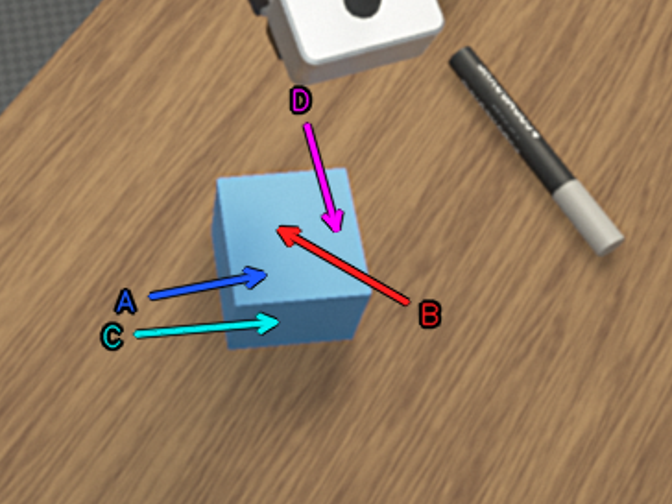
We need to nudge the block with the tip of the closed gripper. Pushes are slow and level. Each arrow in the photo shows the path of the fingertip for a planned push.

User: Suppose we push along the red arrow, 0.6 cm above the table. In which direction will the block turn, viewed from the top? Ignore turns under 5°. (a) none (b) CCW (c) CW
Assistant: b

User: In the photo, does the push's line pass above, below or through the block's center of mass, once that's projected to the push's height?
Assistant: Above it

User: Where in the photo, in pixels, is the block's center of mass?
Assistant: [285, 260]
